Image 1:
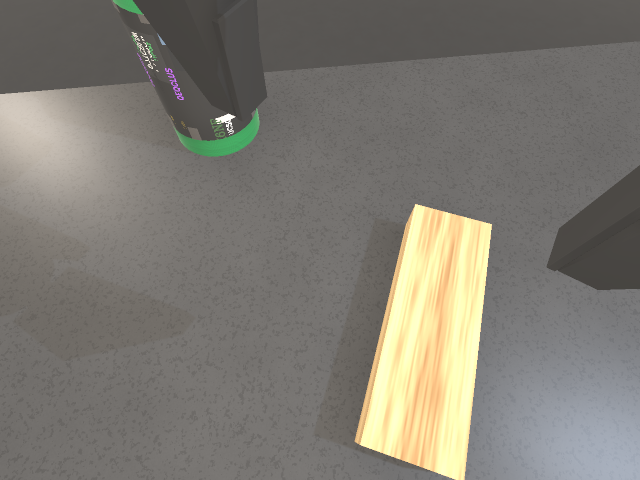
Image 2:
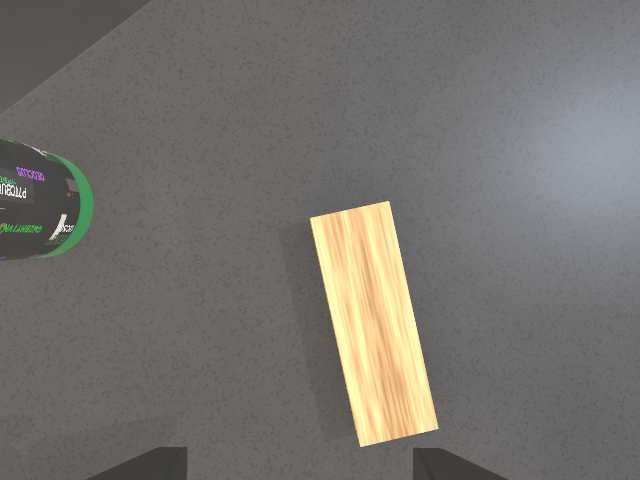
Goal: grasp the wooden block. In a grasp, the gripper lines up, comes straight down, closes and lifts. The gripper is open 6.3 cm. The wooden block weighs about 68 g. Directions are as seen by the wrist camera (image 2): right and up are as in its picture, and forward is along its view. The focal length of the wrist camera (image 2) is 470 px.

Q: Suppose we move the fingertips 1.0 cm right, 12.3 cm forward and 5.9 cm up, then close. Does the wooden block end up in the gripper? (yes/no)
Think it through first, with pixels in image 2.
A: Open fingertips: [271, 244] and [387, 246]
Their height above the table: 0.6 cm
Way in: a finger hits the wooden block at [395, 238].
Answer: no

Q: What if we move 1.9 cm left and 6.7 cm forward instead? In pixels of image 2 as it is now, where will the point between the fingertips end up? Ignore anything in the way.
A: [263, 387]

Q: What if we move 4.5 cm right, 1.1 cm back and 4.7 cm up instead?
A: [473, 300]

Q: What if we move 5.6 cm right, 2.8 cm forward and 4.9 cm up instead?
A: [467, 278]
